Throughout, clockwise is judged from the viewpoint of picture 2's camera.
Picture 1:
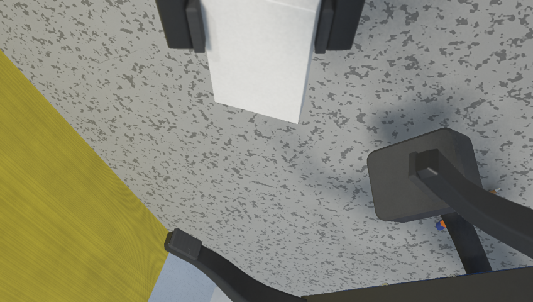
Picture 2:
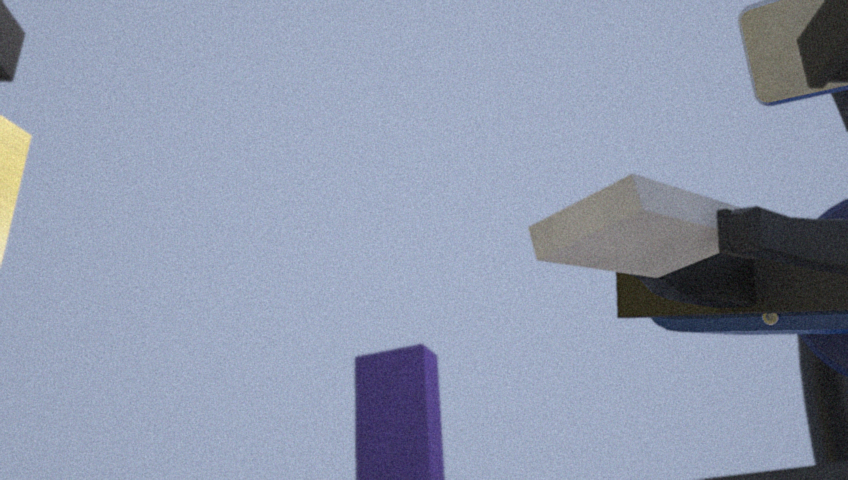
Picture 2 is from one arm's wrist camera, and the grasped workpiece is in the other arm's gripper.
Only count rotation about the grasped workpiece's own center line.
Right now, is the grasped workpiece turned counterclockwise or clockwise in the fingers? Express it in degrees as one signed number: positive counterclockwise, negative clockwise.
+17
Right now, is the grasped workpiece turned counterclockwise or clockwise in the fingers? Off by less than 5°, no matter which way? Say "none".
Counterclockwise
